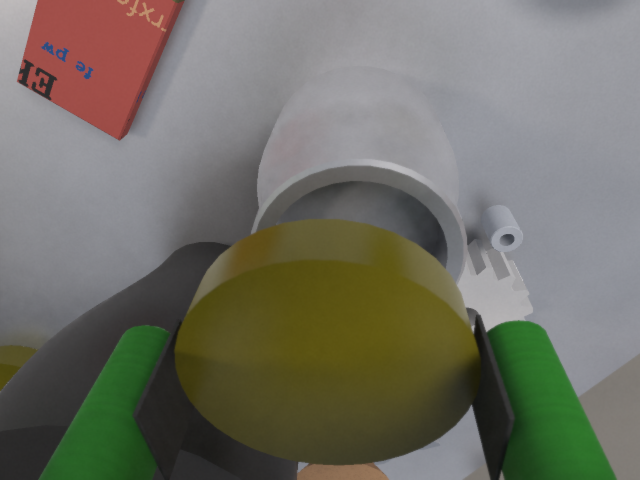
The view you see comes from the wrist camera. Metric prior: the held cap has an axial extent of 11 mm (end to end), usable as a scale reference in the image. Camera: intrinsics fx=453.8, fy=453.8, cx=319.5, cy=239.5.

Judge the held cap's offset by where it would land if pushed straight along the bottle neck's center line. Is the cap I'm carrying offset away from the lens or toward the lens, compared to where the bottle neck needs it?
It's offset away from the lens.
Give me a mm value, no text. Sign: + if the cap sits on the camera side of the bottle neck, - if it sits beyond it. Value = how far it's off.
-3.3
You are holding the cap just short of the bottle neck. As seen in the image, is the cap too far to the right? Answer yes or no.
No
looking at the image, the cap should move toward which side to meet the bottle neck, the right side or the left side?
the right side
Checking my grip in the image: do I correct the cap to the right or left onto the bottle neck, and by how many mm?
Right, 5.3 mm
